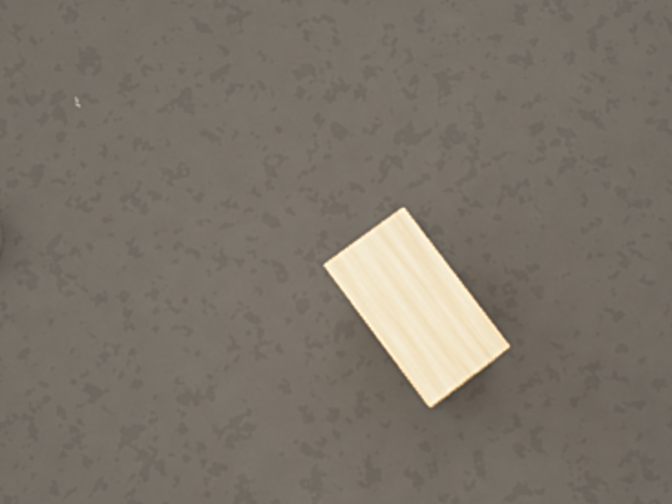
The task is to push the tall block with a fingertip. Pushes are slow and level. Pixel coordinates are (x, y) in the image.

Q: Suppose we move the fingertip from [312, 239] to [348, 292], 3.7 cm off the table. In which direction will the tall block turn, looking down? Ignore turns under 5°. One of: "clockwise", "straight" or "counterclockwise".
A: counterclockwise
